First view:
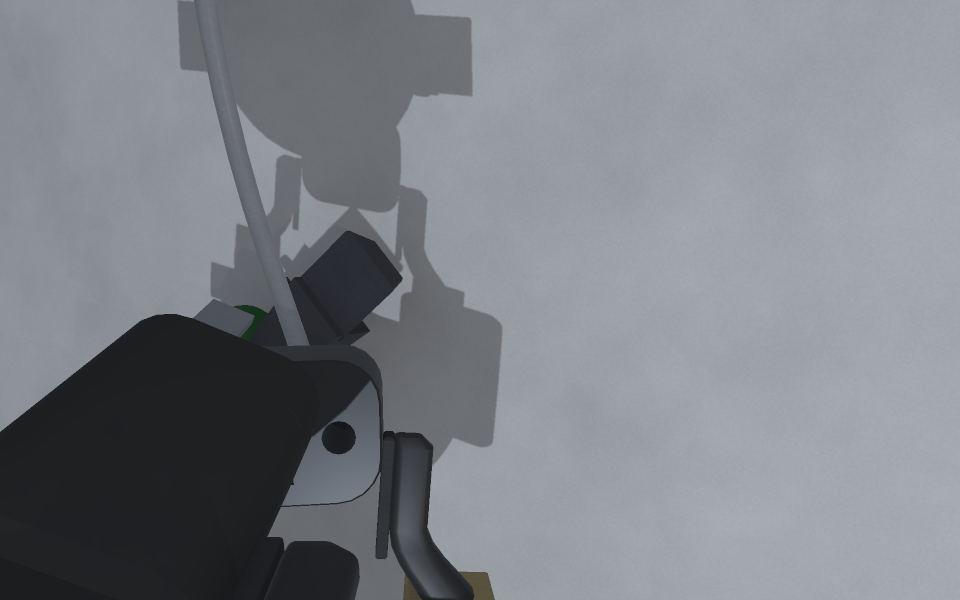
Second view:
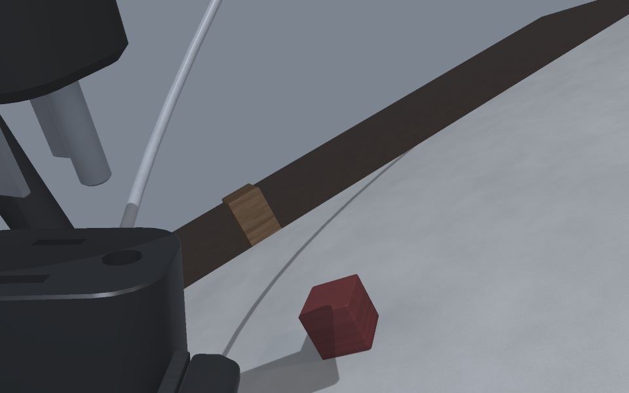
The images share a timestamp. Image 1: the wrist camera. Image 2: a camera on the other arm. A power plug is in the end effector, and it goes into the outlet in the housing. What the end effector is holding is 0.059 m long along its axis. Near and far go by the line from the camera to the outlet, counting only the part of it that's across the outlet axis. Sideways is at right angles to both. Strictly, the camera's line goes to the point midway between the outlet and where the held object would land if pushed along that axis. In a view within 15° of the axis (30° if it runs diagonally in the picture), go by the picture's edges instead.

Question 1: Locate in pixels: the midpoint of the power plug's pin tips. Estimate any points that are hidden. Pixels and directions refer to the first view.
(252, 360)

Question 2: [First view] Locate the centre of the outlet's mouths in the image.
(302, 439)

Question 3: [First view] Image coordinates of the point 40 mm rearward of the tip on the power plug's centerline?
(130, 522)

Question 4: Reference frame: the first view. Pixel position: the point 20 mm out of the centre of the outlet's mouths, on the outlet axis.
(285, 476)

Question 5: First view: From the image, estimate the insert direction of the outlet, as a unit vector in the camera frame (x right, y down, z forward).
[-0.12, -0.07, 0.99]

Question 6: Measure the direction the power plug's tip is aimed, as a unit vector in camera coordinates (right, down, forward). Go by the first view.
[0.02, -0.33, 0.94]

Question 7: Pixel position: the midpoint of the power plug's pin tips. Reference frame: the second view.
(67, 177)

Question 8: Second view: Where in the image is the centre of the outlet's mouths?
(78, 258)

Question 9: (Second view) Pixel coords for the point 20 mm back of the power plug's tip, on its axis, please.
(16, 53)

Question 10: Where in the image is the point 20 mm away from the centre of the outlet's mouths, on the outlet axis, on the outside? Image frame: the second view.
(60, 113)

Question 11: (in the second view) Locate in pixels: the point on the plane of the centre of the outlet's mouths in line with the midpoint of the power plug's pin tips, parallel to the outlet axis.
(73, 224)

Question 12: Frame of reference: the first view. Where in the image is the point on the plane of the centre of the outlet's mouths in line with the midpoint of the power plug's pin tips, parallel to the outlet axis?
(261, 352)

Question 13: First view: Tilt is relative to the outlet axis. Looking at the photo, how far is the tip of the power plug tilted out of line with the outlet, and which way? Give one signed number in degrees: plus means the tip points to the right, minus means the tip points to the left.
7.6°

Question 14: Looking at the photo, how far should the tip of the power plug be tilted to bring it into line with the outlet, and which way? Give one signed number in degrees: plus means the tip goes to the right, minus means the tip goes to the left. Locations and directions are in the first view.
-7.6°

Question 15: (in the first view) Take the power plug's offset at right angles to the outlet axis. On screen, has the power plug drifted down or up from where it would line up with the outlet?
Up

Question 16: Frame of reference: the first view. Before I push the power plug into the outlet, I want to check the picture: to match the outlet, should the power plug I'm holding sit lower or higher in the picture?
lower

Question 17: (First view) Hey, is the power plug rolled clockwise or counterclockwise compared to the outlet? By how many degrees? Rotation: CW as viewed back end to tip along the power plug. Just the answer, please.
clockwise, 24.4°

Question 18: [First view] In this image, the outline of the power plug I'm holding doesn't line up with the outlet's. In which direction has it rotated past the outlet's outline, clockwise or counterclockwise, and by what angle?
Clockwise, 24.4°.

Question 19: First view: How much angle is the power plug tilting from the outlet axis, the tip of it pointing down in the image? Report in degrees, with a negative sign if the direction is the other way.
-15.2
